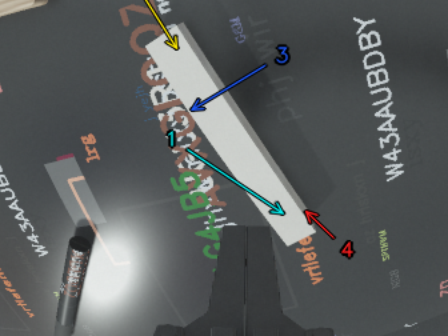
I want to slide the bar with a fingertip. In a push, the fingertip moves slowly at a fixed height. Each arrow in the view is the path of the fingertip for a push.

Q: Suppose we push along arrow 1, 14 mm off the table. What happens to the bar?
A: It slides, and turns counterclockwise by about 10° (seen from above).

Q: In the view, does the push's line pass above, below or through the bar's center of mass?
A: Below it

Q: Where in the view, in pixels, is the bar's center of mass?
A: (237, 143)

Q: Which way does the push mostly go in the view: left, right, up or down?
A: right

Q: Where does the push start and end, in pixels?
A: From (187, 149) to (282, 213)
